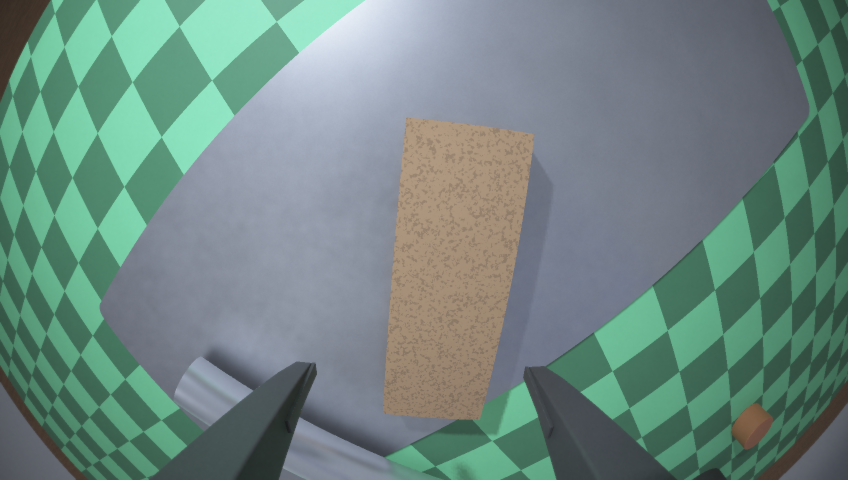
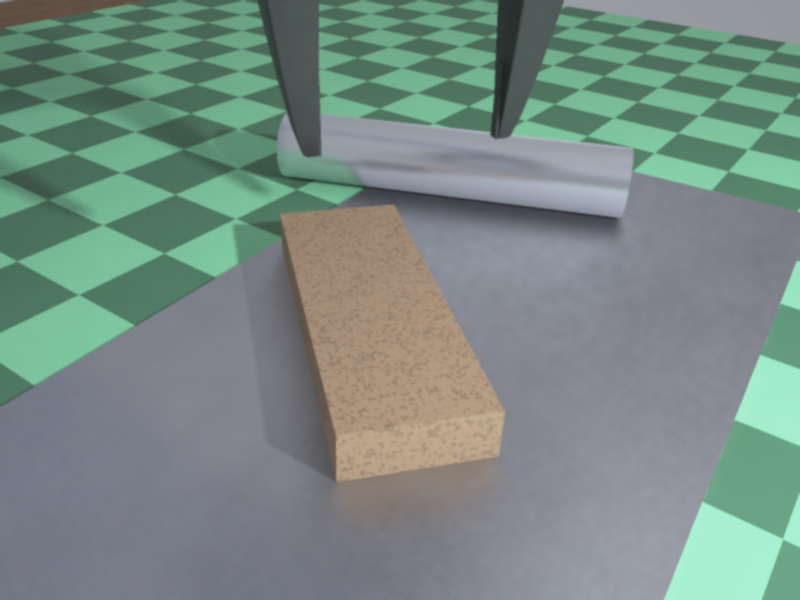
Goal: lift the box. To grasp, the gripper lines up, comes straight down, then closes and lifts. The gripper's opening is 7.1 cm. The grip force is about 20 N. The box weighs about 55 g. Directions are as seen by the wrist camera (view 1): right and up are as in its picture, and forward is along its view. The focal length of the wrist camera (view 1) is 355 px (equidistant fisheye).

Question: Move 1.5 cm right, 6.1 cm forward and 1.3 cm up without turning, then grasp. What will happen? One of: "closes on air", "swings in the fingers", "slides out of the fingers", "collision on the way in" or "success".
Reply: closes on air

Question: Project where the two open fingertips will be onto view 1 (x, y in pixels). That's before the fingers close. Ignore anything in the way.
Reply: [379, 301] and [520, 303]
